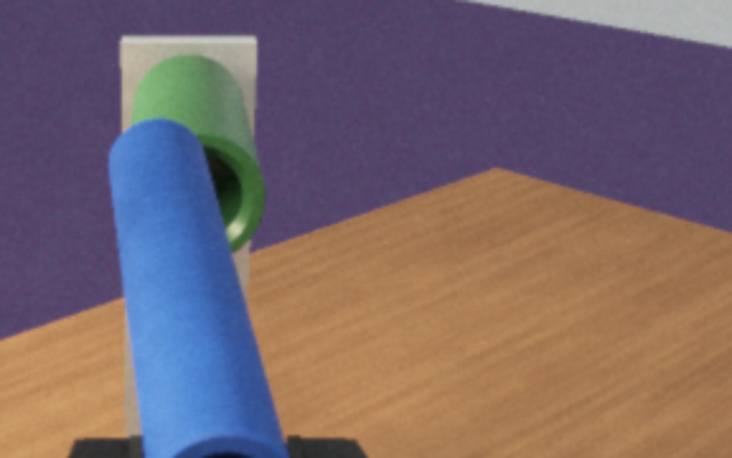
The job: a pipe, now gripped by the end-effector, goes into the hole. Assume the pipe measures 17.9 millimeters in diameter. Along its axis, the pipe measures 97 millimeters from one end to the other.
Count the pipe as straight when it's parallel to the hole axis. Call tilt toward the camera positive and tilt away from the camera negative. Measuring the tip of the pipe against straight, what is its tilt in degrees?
+6°
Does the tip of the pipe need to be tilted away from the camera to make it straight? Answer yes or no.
yes
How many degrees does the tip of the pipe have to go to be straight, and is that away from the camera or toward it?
6°, away from the camera
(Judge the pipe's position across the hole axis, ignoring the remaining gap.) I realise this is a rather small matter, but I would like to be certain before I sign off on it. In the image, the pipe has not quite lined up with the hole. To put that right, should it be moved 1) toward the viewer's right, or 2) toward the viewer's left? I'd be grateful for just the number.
1
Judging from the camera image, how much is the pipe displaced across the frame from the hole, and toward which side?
7.1 mm toward the left
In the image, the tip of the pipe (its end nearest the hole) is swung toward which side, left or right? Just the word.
left
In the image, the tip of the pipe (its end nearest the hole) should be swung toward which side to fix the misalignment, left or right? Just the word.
right
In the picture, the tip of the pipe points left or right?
left
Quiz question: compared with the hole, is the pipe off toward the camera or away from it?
Toward it
